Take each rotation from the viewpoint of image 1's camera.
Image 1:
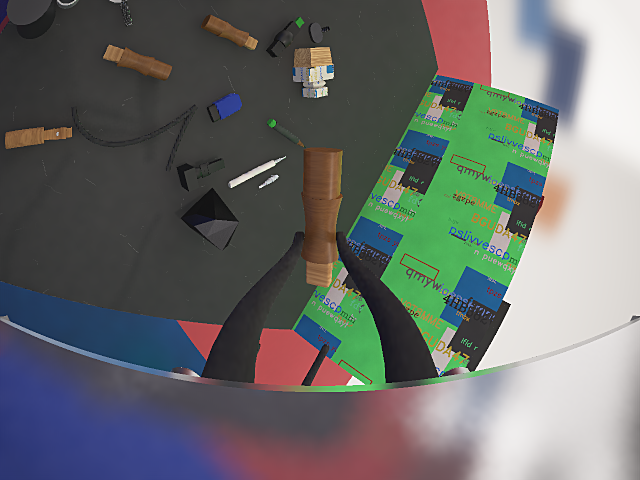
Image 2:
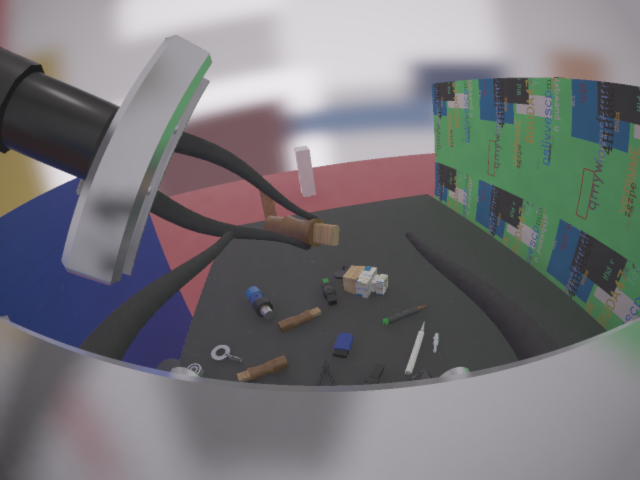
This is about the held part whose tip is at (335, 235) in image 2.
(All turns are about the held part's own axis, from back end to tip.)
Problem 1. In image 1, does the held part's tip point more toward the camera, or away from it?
away
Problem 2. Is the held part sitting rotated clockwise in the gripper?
yes
